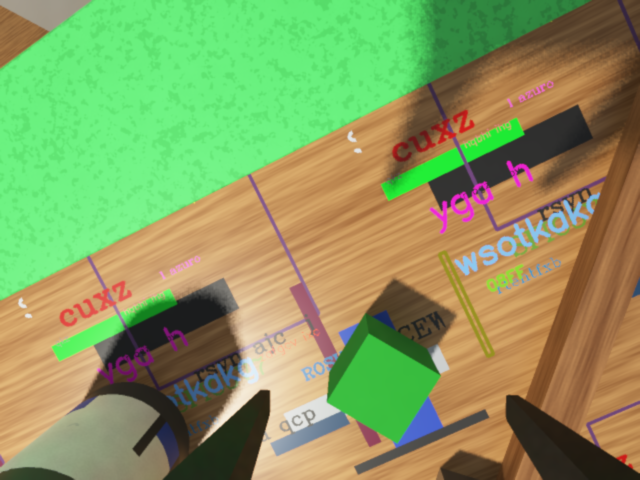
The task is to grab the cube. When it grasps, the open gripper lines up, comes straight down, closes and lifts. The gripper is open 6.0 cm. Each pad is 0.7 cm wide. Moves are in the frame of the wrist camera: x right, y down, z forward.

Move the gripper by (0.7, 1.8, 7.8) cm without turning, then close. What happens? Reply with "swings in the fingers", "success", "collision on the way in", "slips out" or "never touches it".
success

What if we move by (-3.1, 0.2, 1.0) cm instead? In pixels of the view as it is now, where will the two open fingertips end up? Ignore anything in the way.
(164, 395) and (380, 399)

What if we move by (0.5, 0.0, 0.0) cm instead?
(290, 400) and (526, 405)

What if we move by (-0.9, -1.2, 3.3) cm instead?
(252, 329) and (437, 331)
